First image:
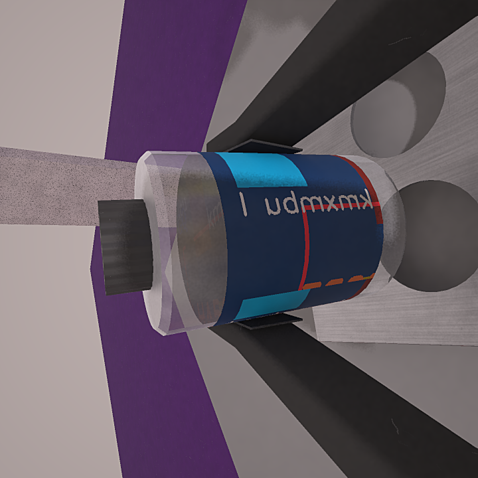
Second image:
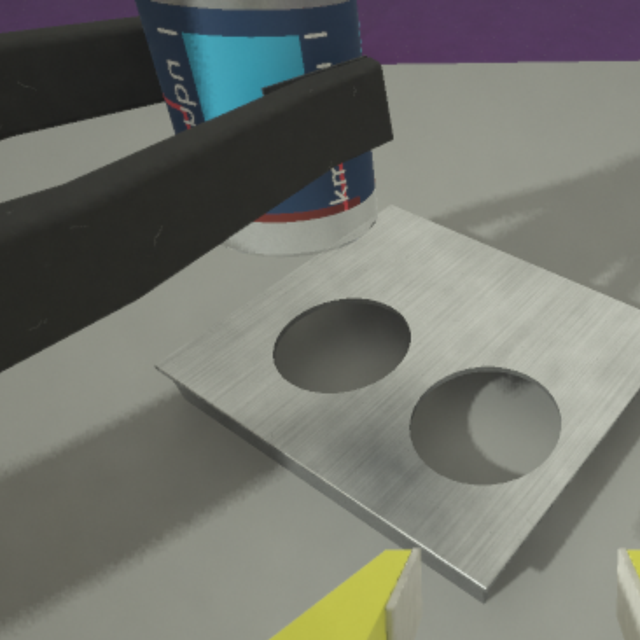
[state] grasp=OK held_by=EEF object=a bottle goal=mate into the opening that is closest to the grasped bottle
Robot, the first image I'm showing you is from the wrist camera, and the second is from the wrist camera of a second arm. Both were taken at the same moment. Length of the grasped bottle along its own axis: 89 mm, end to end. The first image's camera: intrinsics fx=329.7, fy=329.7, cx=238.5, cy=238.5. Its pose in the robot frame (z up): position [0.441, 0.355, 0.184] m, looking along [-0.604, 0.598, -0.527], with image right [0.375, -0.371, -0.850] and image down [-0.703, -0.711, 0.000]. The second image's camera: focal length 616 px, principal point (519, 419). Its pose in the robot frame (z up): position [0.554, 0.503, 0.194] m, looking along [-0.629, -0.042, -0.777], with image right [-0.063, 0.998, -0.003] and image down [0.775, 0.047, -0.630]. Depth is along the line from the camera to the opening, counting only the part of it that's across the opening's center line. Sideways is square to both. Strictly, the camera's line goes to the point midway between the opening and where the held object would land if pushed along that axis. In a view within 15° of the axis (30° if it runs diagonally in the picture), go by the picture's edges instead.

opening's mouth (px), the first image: (423, 236)
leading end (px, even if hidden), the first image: (350, 226)
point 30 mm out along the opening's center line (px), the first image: (386, 235)
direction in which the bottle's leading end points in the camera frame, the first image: [0.92, -0.08, 0.39]
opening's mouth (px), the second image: (342, 342)
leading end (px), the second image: (294, 221)
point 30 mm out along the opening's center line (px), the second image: (324, 283)
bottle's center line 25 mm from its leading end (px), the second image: (278, 141)
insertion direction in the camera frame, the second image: [0.00, 0.63, 0.78]
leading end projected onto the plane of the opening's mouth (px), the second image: (336, 352)
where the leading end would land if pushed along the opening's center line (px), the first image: (433, 229)
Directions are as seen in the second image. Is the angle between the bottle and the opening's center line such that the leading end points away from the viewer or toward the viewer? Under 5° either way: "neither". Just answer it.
toward
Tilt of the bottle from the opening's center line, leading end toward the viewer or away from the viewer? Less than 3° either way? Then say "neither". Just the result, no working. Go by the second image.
toward
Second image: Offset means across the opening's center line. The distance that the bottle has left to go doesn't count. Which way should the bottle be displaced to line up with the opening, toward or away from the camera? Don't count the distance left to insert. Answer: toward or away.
away
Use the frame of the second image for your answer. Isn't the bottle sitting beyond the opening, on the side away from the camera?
No
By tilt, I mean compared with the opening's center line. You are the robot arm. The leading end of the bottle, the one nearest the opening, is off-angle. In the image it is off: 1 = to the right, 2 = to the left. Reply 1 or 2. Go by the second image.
2
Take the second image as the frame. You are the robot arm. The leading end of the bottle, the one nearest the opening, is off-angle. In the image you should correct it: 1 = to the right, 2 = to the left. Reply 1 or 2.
1
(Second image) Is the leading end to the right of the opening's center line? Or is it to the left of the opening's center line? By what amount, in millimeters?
3 mm left
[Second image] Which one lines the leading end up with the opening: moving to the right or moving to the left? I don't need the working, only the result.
right
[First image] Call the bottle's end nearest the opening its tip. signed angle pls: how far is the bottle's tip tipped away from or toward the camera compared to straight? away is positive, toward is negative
-8.5°
